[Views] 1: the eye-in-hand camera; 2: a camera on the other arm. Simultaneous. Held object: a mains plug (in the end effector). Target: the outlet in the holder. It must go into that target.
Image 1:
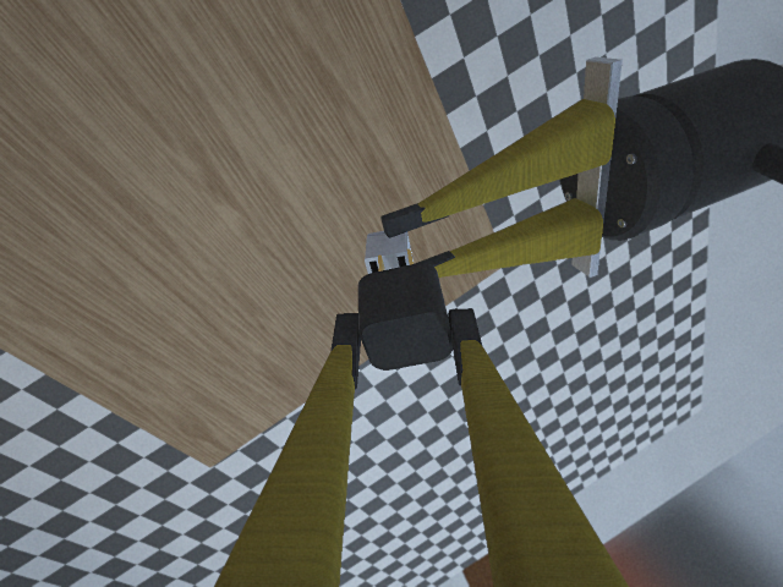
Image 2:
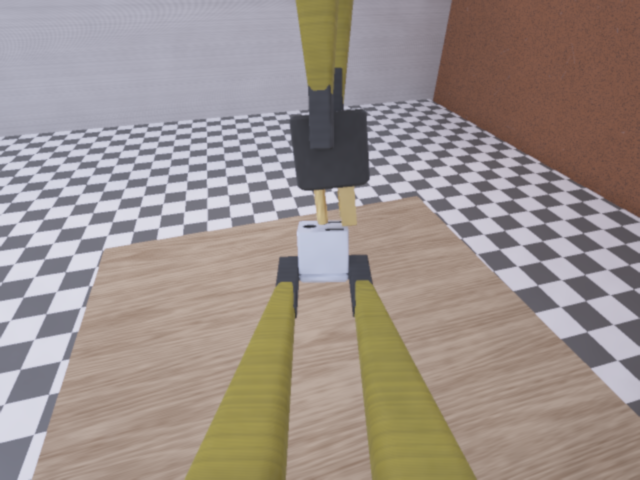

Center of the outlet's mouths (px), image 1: (390, 275)
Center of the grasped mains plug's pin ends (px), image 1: (397, 266)
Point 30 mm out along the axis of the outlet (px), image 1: (390, 318)
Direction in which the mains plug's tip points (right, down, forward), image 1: [-0.07, -0.66, 0.75]
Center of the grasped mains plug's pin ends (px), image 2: (336, 222)
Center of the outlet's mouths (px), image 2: (322, 226)
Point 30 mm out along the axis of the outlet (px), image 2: (321, 158)
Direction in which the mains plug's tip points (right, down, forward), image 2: [0.10, 0.93, 0.35]
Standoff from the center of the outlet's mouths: 2.7 mm
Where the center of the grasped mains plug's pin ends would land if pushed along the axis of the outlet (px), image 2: (336, 228)
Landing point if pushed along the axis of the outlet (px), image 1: (397, 263)
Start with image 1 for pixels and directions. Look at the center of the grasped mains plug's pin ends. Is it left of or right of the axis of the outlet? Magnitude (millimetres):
3.2 mm right
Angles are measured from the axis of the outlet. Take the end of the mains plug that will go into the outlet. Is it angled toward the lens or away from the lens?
Toward the lens
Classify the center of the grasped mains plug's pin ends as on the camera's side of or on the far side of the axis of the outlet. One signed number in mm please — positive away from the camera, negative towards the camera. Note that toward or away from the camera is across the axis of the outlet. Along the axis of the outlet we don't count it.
-6.7
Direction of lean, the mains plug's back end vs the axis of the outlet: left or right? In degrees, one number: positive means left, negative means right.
-4
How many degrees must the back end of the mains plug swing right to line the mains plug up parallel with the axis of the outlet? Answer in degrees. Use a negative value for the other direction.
-4
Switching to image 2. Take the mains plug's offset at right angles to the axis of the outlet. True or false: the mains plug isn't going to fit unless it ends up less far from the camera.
False
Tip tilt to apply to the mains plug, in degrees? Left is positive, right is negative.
+4°
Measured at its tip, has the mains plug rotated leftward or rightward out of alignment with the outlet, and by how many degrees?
Rightward, 4°
